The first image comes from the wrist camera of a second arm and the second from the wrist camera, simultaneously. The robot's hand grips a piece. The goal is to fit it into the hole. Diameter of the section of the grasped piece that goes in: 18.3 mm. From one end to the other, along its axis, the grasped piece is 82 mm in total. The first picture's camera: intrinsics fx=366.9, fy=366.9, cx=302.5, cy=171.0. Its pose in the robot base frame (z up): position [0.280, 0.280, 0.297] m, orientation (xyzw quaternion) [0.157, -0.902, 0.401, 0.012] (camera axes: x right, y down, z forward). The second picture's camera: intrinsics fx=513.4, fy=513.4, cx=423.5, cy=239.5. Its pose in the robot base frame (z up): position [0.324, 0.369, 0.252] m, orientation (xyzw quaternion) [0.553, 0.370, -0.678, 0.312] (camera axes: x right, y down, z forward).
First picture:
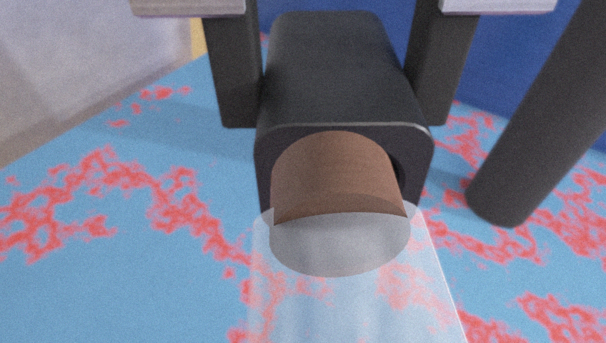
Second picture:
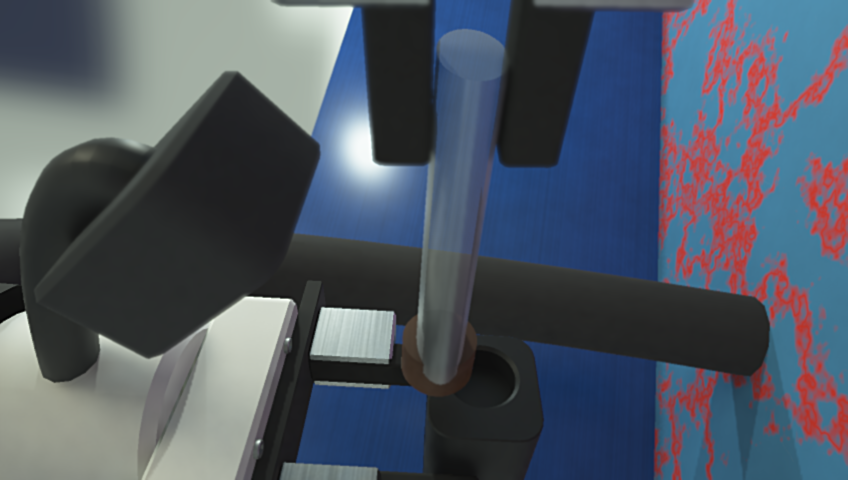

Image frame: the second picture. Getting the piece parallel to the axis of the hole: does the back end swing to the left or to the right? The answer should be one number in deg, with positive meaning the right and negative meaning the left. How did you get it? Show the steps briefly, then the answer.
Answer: Tip at (436,367)
50 mm back along its center line: (454,212)
If it were straight, that would be at (448,217)
The difference has a component of 4.4 px to the right
At about 5.09 px/mm, that's 4.4 / 5.09 = 0.9 mm
Its back end leans asin(0.9 / 50) = 1° that way, so its tip points to the left
=> -1
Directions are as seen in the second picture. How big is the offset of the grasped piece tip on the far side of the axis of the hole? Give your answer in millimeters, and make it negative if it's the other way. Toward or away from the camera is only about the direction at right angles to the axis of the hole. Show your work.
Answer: The second picture: tip at (436,367), hole at (482,375)
The first picture: tip at (330,175), hole at (352,186)
Let g be the gap along the axis, d the offset away from the second picture's camera, and s the offset to the right in the second picture
s ≈ -12.6 mm
In the second picture it looks -0.6 mm out along the axis: 0.57 g + 0.82 d + 0.06 s = -0.6
In the first picture it looks -3.1 mm across the axis (right is positive): 0.95 d - 0.32 s = -3.1
Solving: g = 11.1 mm, d = -7.5 mm
=> -7.5
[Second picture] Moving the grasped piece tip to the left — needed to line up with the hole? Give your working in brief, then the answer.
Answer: Tip at (436,367), hole at (482,375)
Gap along the axis ≈ 11.0 mm
Pushed straight in, it lands at (434,390)
Its miss has a component of 45.7 px to the left
Scale that way ≈ 3.62 px/mm
Offset = 45.7 / 3.62 = 12.6 mm
=> No
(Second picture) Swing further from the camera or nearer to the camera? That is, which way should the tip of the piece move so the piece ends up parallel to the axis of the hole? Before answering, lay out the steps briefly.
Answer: If it were straight, the piece would be seen about 35° from end-on
It's seen about 37° from end-on
Its back end leans 37 - 35 = 2° further from the camera, so its tip points nearer to the camera
=> Further
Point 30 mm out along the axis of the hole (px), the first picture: (375,338)
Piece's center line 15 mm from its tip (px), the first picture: (342,260)
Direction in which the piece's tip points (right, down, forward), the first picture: [-0.04, -0.69, 0.72]
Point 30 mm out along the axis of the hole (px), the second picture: (495,304)
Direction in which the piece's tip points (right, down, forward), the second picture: [-0.05, 0.77, 0.64]
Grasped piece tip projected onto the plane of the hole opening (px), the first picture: (326,132)
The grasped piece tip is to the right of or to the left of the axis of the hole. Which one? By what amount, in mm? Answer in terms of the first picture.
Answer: 3.5 mm left
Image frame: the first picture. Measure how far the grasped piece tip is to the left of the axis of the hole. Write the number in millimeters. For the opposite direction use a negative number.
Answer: +3.5
